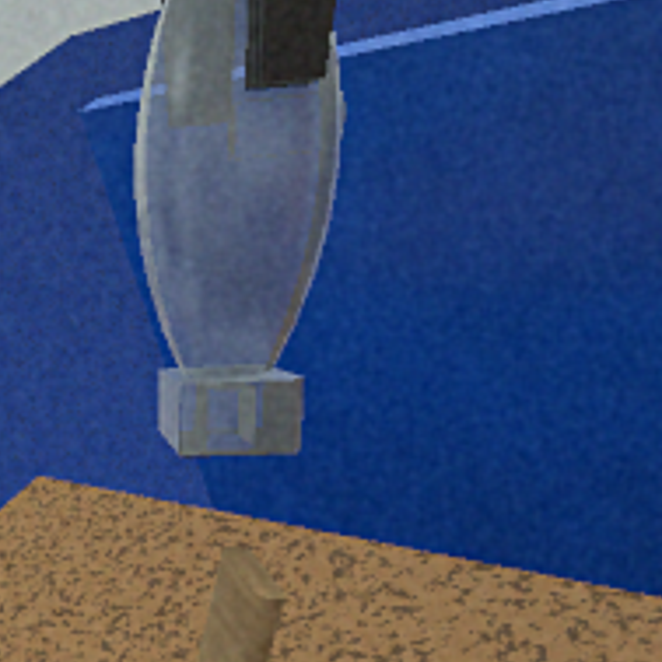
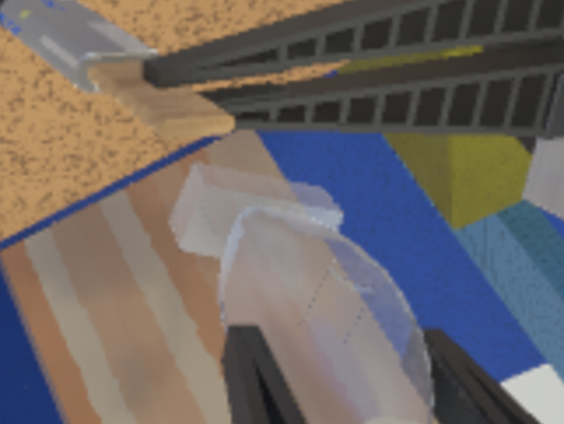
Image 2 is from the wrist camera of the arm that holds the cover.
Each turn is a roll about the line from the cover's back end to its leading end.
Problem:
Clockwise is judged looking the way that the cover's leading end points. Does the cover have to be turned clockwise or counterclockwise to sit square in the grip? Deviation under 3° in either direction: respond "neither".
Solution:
Counterclockwise
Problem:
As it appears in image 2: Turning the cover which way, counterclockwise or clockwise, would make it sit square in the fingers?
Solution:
Counterclockwise
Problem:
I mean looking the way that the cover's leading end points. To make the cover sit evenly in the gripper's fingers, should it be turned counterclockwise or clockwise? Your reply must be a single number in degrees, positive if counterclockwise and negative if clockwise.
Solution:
11.5
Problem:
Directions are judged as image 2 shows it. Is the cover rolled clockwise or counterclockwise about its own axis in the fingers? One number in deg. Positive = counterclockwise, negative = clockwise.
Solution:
-11.5
